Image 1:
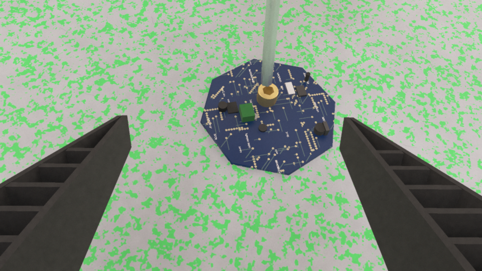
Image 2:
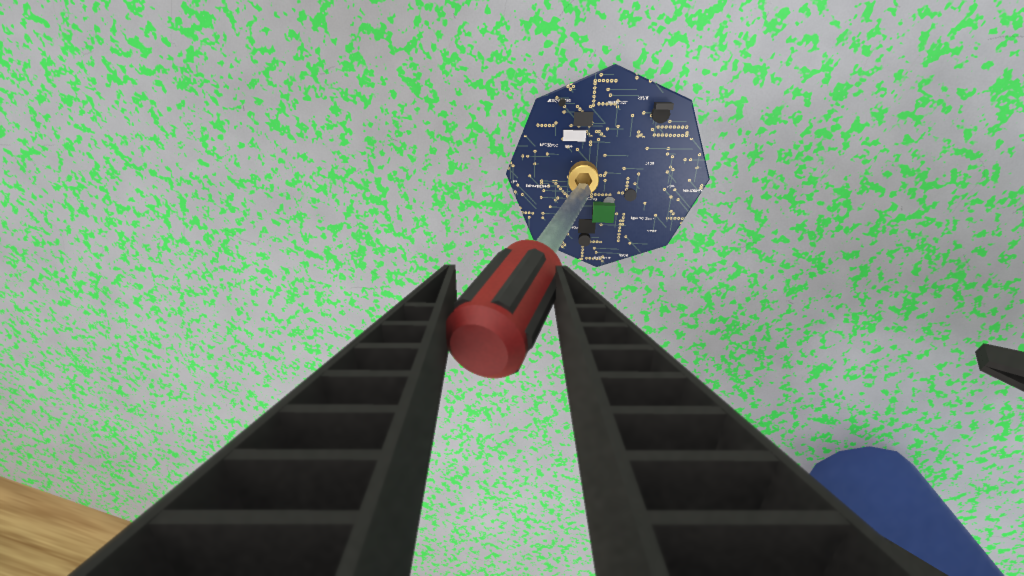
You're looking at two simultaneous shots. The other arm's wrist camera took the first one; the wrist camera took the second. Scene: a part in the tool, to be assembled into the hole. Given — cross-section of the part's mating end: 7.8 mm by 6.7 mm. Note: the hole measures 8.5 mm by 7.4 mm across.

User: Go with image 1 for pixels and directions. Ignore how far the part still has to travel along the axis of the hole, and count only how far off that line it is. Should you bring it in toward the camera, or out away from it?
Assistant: Out away from it
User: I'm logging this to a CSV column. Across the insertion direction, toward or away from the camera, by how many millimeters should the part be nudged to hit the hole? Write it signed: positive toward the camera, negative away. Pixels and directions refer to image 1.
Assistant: -1
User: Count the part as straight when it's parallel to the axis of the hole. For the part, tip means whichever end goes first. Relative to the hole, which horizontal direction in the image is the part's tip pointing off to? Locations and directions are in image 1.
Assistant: Right
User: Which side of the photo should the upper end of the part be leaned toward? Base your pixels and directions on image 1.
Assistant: The right.
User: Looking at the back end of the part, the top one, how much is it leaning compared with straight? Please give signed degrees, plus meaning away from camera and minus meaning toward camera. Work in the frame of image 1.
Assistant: +9.4°
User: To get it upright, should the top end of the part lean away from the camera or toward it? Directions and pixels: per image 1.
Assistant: toward
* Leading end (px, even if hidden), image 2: (583, 190)
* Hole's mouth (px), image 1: (268, 90)
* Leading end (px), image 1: (266, 83)
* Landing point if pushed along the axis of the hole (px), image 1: (264, 90)
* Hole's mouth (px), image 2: (583, 180)
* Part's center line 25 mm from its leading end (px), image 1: (268, 53)
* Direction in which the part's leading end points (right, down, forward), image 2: [0.31, -0.46, 0.83]
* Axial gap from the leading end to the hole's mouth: 8 mm
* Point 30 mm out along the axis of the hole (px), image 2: (584, 198)
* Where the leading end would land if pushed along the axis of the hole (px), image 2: (582, 185)
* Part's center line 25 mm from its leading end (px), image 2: (572, 206)
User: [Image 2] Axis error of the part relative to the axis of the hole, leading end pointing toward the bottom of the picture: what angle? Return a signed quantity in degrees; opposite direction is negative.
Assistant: -0.8
